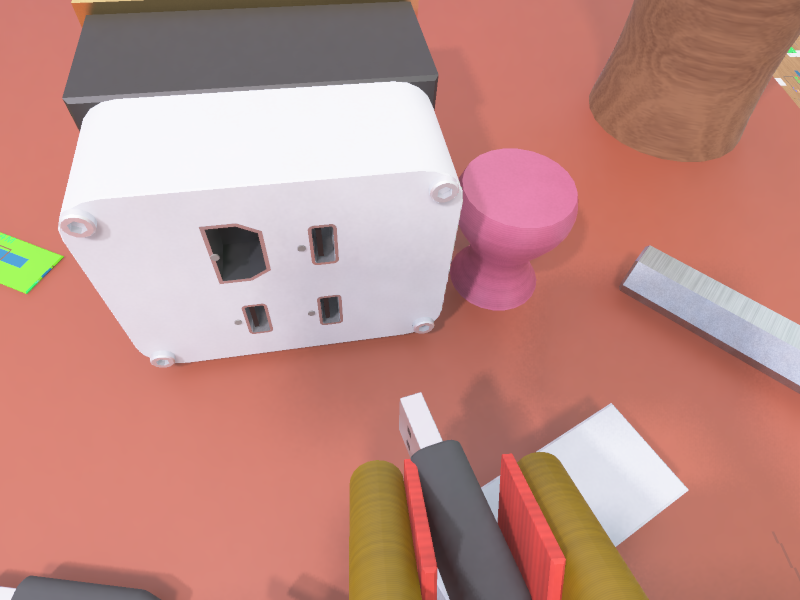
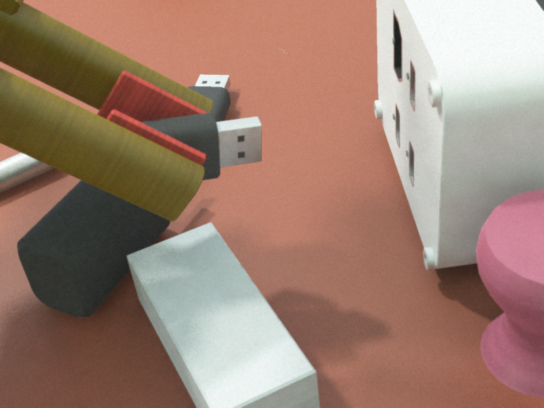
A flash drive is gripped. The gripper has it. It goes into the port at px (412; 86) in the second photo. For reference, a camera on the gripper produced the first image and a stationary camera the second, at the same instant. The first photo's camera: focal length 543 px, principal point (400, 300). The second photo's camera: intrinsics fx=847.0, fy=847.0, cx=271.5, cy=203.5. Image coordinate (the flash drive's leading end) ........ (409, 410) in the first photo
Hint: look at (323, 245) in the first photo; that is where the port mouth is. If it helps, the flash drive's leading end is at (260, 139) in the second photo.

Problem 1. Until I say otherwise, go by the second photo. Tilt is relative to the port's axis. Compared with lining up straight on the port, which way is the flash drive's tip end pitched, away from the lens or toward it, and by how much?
Away from the lens, 11°

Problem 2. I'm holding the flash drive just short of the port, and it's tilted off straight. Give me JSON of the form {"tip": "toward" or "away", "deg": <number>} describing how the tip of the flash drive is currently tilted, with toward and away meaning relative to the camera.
{"tip": "away", "deg": 11}

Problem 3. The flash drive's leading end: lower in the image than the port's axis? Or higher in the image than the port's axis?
lower

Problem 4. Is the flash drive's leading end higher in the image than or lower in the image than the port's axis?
lower

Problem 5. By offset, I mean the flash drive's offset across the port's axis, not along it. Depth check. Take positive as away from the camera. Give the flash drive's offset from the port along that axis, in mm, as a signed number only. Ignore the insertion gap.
-9.1

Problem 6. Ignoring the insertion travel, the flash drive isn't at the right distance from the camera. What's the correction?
Move it farther from the camera.
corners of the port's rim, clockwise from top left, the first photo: (311, 228), (333, 226), (335, 260), (315, 263)
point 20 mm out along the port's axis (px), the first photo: (333, 313)
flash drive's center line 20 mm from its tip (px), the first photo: (448, 504)
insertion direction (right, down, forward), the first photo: [-0.18, -0.81, 0.56]
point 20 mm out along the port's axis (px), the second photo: (341, 95)
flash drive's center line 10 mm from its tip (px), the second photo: (223, 144)
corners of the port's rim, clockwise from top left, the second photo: (410, 61), (414, 71), (414, 109), (410, 99)
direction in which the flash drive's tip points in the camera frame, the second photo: [0.97, -0.15, 0.20]
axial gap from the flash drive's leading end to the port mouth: 44.1 mm
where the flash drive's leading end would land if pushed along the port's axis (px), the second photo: (422, 117)
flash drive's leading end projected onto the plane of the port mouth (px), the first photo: (375, 245)
